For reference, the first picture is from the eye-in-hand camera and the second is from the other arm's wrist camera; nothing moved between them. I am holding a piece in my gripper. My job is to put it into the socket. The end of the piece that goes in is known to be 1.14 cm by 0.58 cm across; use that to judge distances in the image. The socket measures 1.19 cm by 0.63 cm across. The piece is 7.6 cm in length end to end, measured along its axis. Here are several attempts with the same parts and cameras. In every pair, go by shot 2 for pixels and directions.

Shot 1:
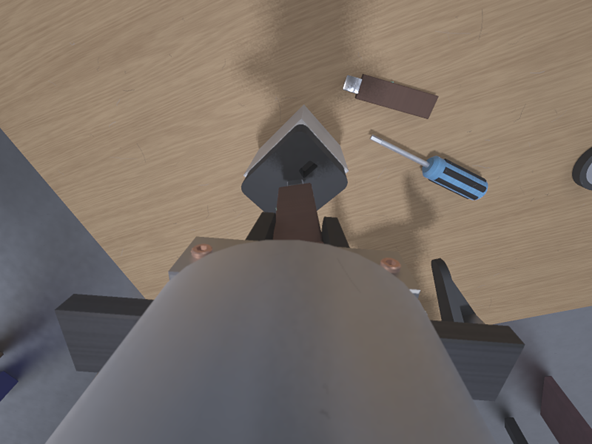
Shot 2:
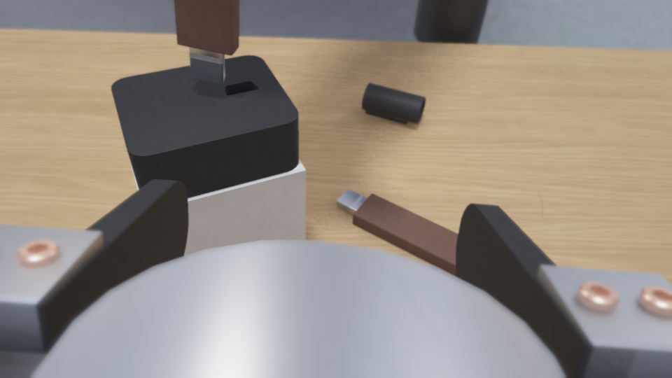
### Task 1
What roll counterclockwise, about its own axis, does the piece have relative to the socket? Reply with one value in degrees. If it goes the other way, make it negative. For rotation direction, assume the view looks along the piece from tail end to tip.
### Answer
-35.4

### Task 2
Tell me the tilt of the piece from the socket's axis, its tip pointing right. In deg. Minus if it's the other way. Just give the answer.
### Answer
-5.4

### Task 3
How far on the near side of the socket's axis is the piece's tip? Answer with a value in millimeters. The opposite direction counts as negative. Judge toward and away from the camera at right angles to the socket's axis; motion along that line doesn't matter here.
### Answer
+2.7
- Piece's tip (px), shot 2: x=209, y=78
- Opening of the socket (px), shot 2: x=240, y=87
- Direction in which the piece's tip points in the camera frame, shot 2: [-0.12, 0.74, 0.66]
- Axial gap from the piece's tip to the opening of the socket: 6.5 mm

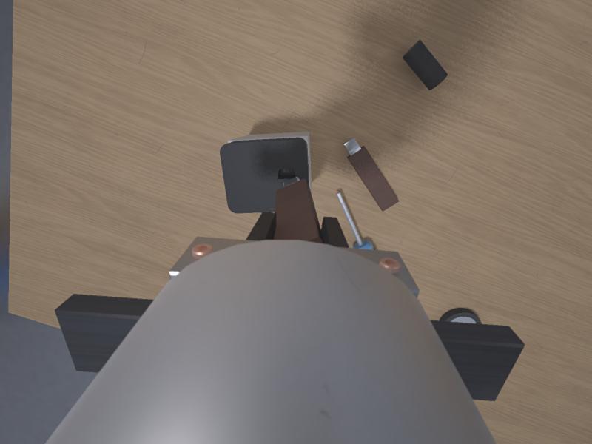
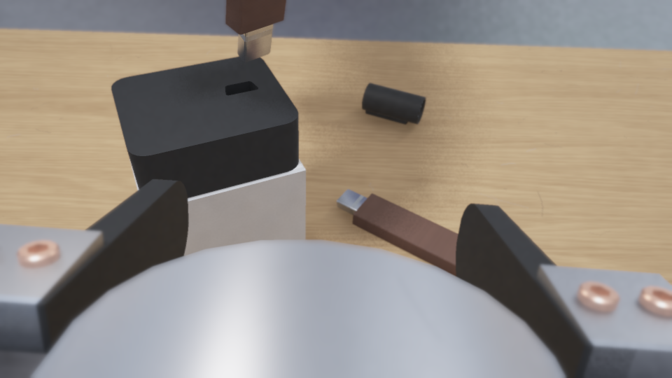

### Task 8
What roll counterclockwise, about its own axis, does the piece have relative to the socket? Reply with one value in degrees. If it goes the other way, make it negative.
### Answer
+20.9

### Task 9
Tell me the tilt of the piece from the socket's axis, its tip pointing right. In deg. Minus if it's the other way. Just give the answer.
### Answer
-7.5

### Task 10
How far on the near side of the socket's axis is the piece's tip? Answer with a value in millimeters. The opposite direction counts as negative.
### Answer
+1.9
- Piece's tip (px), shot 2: x=252, y=54
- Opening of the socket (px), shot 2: x=240, y=87
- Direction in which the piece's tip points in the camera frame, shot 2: [-0.18, 0.66, 0.73]
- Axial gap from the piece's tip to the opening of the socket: 14.2 mm

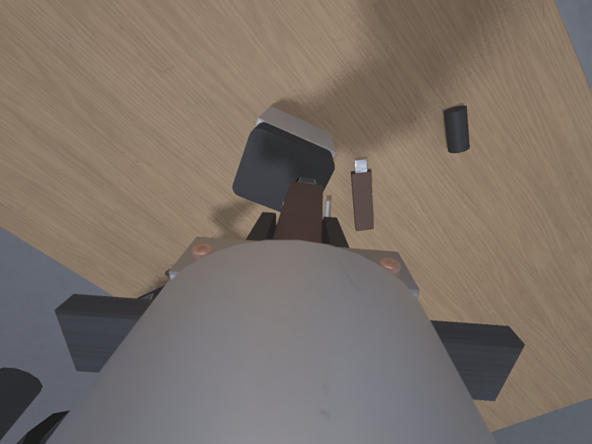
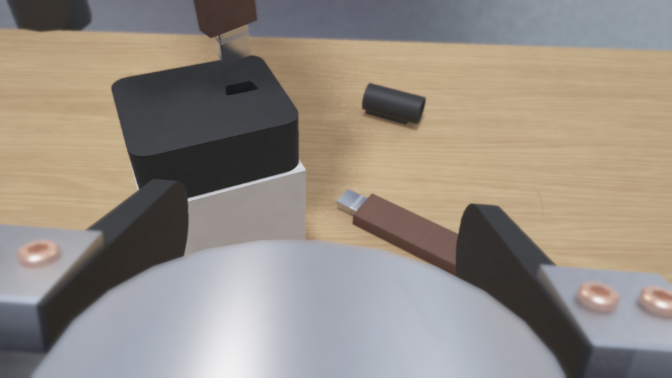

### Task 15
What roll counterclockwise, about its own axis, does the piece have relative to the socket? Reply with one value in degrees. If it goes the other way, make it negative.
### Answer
+16.4

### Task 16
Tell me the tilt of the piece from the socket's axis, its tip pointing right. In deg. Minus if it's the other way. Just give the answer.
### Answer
+3.0

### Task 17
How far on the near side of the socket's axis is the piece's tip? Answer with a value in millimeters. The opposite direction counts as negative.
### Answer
-4.8
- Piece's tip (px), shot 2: x=234, y=57
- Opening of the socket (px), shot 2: x=240, y=87
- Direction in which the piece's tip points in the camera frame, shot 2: [0.01, 0.71, 0.71]
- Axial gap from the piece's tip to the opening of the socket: 9.6 mm

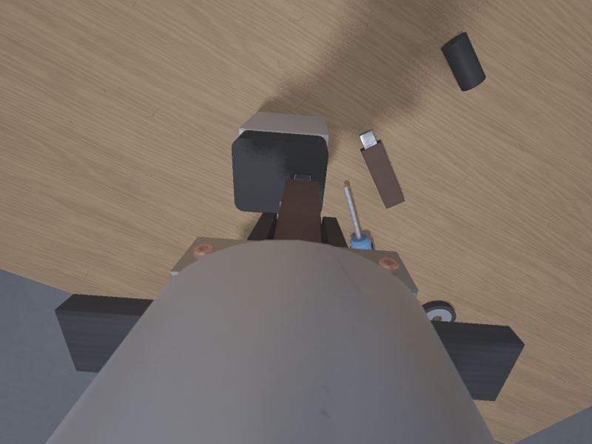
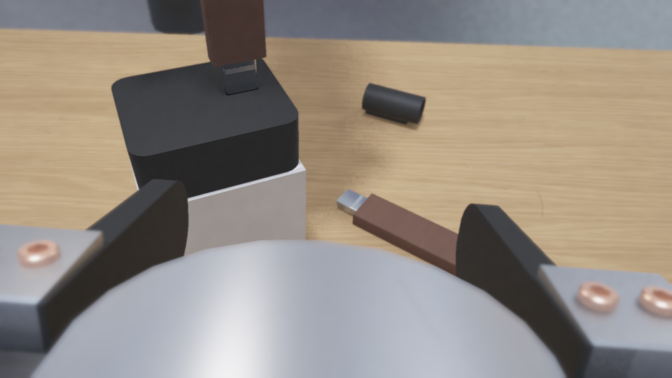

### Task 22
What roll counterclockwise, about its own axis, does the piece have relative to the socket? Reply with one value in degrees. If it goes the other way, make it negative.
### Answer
0.0

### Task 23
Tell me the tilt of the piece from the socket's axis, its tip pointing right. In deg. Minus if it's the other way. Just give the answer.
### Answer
0.0

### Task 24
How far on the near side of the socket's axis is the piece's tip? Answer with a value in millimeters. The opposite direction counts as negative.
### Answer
0.0
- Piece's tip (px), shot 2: x=240, y=87
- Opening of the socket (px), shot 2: x=240, y=87
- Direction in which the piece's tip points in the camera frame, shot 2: [-0.04, 0.72, 0.69]
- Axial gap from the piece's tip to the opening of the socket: 0.1 mm
